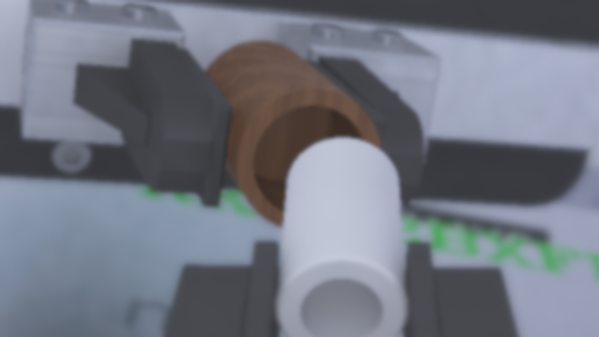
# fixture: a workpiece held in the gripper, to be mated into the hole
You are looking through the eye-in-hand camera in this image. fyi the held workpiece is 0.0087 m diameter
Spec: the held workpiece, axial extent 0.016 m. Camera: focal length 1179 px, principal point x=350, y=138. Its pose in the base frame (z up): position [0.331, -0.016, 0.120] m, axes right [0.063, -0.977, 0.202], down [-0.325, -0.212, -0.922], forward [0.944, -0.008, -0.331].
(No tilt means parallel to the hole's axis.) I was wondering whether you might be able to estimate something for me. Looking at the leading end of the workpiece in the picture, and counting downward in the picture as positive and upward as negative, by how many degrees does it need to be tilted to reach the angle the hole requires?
+12°

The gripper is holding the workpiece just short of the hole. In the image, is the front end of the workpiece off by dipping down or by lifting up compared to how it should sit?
up

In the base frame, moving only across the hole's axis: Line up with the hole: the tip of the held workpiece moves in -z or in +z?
-z

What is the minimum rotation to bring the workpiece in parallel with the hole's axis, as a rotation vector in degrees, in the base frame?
[-3, 14, 13]

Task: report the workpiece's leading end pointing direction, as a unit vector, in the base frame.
[0.99, 0.09, 0.14]

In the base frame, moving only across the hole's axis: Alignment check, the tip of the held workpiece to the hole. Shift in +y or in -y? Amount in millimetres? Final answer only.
-y, 2 mm

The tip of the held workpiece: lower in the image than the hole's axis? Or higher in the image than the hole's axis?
higher

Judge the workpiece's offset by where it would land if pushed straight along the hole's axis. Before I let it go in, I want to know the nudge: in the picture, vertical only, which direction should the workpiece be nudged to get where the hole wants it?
Down

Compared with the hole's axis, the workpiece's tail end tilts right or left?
left
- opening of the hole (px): x=310, y=161
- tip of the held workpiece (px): x=343, y=187
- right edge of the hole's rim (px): x=365, y=156
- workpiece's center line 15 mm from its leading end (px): x=341, y=301
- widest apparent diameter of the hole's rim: 116 px
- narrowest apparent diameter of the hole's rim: 106 px
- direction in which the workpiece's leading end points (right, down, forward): [0.00, -0.47, 0.88]
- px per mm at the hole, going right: 10.5
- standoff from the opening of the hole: 17 mm
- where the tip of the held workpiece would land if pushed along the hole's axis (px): x=291, y=129
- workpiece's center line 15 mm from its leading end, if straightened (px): x=405, y=256
